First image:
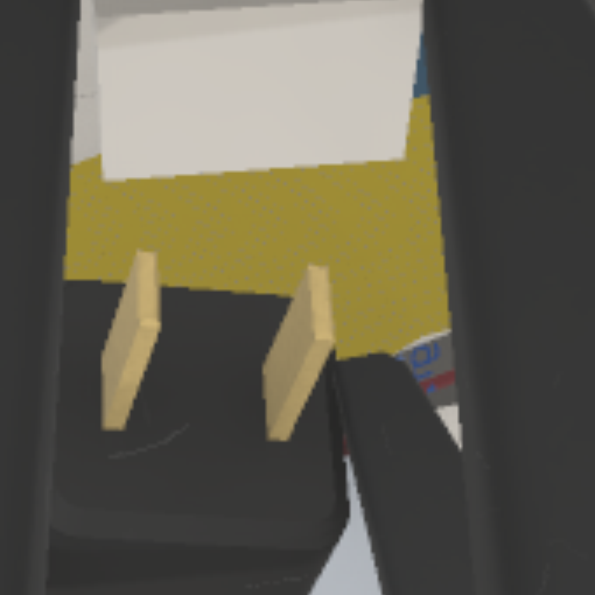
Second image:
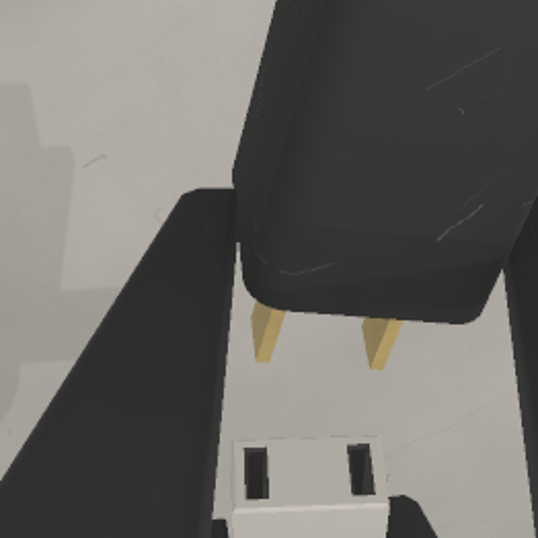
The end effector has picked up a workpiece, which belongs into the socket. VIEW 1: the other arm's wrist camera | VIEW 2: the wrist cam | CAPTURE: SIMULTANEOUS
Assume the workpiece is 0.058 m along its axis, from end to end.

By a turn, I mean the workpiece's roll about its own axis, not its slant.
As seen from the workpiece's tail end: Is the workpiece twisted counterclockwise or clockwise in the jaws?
Counterclockwise
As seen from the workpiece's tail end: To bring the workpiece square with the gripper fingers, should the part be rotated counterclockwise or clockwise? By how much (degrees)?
Clockwise, 8.1°
